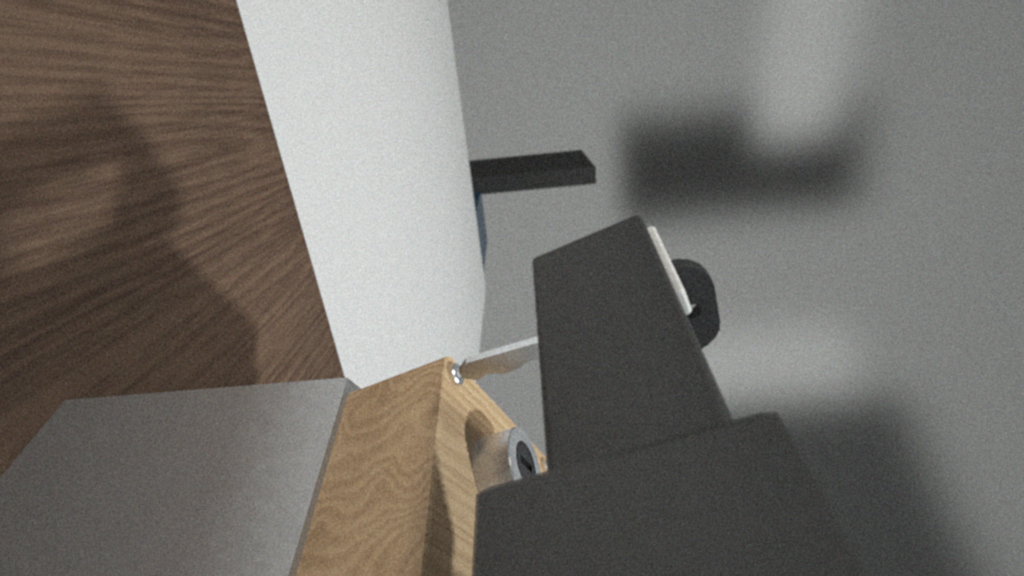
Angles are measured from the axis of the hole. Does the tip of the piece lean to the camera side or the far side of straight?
It leans to the camera side, by 4.5°.
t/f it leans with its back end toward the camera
false
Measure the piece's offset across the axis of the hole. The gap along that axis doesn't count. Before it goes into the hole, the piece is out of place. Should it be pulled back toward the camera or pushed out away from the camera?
Pushed out
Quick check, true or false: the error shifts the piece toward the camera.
True
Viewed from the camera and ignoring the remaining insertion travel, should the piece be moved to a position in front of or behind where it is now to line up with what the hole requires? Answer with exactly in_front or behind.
behind
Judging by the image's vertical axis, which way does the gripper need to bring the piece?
Down
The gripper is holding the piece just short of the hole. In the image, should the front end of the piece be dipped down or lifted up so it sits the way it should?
down
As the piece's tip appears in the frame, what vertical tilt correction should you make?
Tip tilted down
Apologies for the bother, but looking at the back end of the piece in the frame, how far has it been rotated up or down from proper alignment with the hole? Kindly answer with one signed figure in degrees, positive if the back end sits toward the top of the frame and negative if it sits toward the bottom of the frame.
-3.1°
